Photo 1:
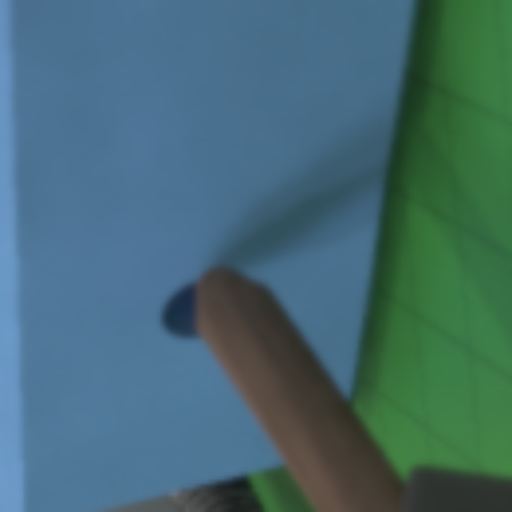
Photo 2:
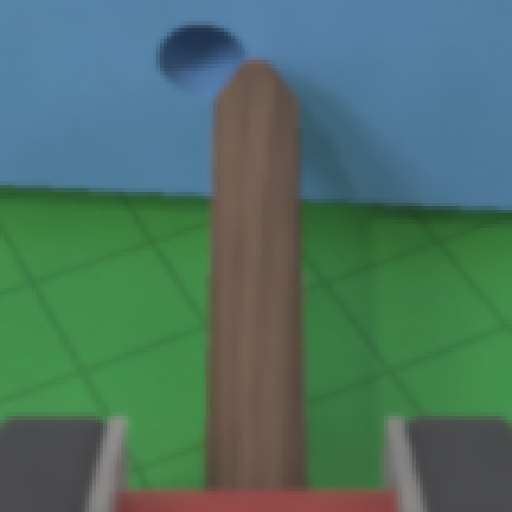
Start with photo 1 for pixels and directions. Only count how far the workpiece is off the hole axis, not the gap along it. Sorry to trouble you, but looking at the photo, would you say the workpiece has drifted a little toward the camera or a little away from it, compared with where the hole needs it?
toward

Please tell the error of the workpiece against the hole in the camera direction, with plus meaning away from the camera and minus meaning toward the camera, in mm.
-3.6 mm

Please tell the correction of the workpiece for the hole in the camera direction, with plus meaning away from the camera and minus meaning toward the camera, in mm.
+3.6 mm

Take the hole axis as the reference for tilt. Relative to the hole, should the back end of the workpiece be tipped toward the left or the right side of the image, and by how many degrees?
Toward the left side, 5 degrees

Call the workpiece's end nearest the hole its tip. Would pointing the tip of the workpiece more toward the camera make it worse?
No

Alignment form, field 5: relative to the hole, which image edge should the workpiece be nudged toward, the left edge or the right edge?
Left edge

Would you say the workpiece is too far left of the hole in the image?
No

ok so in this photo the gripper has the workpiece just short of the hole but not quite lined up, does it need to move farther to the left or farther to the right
farther to the left
